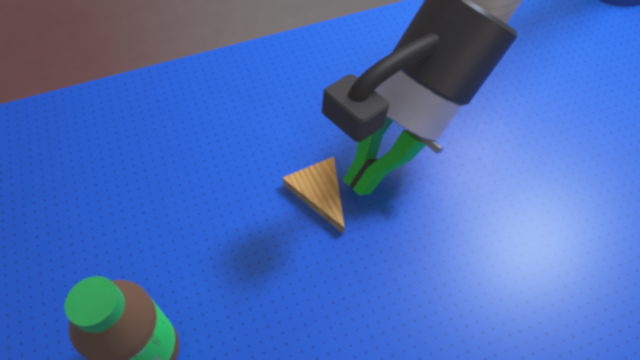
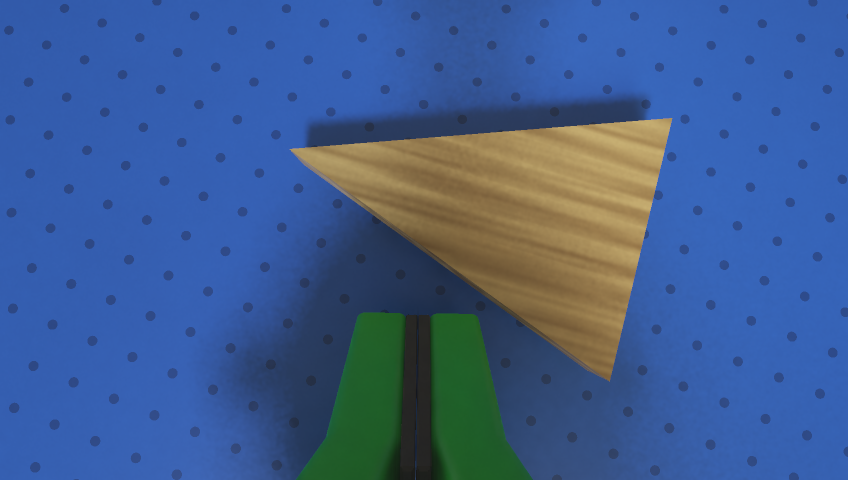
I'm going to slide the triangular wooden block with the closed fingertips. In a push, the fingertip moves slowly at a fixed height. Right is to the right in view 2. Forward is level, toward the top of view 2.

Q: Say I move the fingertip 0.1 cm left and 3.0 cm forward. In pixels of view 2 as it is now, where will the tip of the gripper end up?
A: (414, 197)

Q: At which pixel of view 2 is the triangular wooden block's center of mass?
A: (517, 218)

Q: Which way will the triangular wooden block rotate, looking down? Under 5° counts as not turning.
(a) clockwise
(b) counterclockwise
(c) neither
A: a
